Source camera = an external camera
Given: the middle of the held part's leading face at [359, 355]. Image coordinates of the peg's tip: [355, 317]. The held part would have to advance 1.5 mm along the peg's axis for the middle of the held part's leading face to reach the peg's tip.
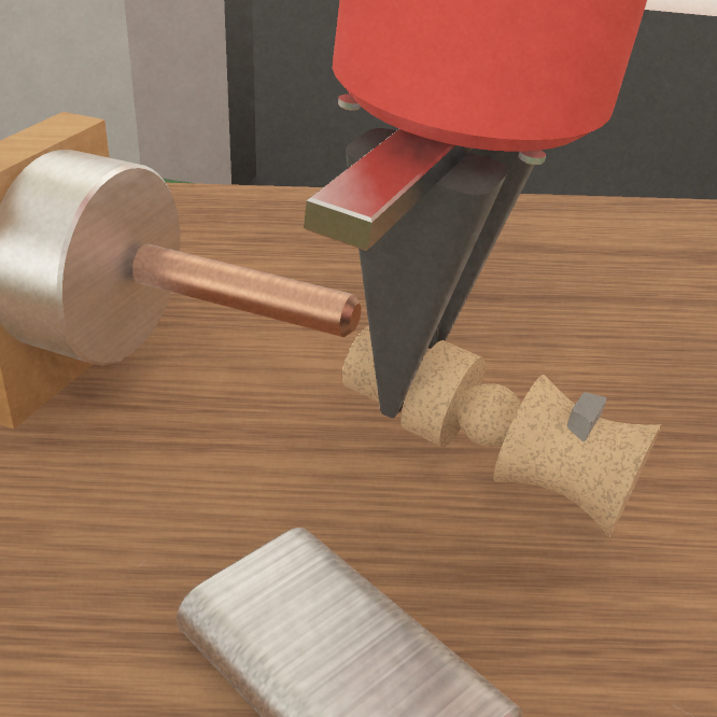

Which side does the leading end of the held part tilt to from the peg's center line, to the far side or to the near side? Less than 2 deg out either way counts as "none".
Far side

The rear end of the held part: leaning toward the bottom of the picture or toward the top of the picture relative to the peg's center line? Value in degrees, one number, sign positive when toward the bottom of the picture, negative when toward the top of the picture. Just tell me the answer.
9

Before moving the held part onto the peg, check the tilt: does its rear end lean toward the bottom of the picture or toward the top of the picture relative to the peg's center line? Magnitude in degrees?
Down, 9 deg

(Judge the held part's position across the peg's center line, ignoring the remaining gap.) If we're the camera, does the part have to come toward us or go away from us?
toward us

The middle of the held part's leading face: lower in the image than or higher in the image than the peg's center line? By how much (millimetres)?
Lower, 9.2 mm
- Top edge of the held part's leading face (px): [372, 323]
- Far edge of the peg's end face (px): [359, 319]
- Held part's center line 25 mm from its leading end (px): [443, 393]
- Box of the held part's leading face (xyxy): [341, 323, 376, 386]
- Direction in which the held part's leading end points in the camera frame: [-0.85, -0.39, 0.36]
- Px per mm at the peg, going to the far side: 1.2
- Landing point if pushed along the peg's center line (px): [354, 353]
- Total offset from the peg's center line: 11.2 mm
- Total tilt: 9 deg
